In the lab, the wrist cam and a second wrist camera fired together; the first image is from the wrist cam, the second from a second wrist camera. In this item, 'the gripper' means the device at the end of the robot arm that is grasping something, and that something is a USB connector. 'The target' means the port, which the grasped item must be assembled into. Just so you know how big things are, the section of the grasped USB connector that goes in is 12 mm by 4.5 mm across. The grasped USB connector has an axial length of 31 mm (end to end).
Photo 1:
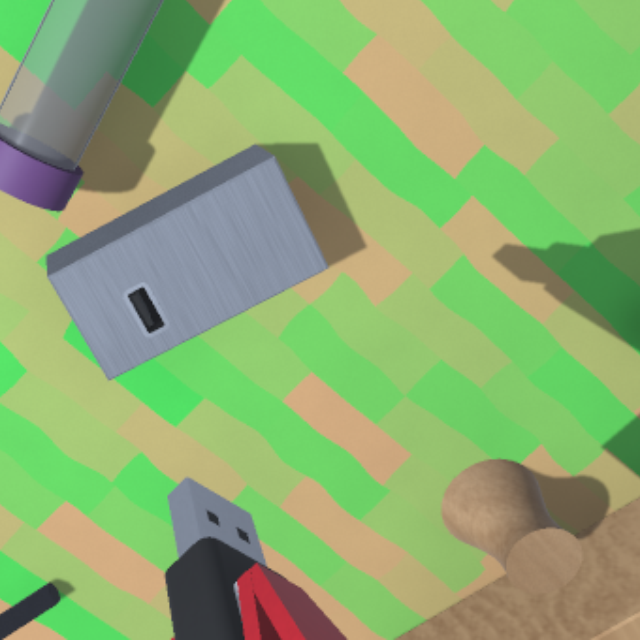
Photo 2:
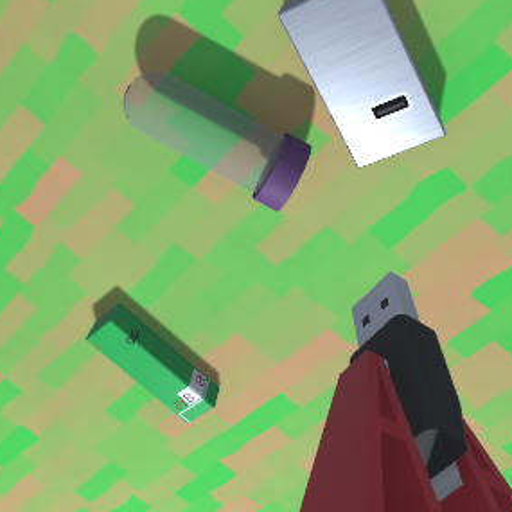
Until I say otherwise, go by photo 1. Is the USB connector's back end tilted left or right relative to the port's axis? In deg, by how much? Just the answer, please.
Left, 4°
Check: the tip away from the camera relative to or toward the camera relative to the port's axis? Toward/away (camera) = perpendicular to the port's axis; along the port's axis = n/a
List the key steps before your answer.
Photo 1: tip at (209, 504), port at (146, 310)
Photo 2: tip at (378, 294), port at (390, 107)
Let g be the gap along the axis, d the offset away from photo 1's camera, and s the offset to the right in photo 1
s ≈ -1.2 mm
In photo 1 it looks 28.3 mm out along the axis: 0.41 g + 0.91 d + 0.01 s = 28.3
In photo 2 it looks 36.3 mm out along the axis: 0.4 g - 0.11 d - 0.91 s = 36.3
Solving: g = 85.9 mm, d = -7.6 mm
Final answer: Toward
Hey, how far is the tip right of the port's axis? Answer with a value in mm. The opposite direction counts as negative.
-1.2
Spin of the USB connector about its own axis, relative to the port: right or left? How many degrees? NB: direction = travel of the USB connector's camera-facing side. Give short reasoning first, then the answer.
Across its tip, its midline runs from (198, 513) to (219, 494)
Matched to the port, that would run from (194, 510) to (223, 498)
So it's rolled about 26° left
Final answer: Left, 26°
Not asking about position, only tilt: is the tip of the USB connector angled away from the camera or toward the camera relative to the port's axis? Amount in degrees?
Toward, 8°
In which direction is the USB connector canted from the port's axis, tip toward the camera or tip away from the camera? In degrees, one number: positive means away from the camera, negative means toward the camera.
-8
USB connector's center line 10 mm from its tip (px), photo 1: (223, 564)
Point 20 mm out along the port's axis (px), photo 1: (158, 344)
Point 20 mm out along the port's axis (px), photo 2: (394, 133)
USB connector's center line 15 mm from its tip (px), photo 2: (395, 360)
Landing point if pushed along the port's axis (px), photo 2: (368, 115)
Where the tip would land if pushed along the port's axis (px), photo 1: (132, 285)
